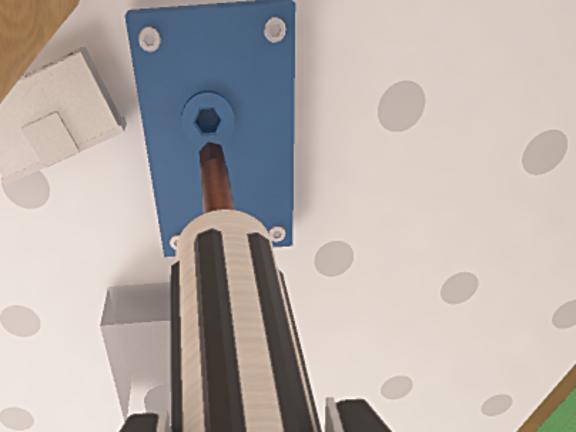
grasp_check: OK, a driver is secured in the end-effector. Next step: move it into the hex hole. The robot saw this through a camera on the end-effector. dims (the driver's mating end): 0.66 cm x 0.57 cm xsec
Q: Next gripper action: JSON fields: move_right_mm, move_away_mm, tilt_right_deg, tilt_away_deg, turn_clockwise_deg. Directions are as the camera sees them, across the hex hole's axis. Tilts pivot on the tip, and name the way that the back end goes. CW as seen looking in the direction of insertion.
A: {"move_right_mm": 0.0, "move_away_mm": -0.3, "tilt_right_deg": 0, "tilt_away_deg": -6, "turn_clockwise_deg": -19}
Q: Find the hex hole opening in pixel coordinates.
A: (208, 121)
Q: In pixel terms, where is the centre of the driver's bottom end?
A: (211, 153)
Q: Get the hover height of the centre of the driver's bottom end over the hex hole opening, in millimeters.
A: 26 mm
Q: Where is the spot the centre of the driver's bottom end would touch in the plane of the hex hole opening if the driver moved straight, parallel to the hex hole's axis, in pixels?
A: (208, 122)
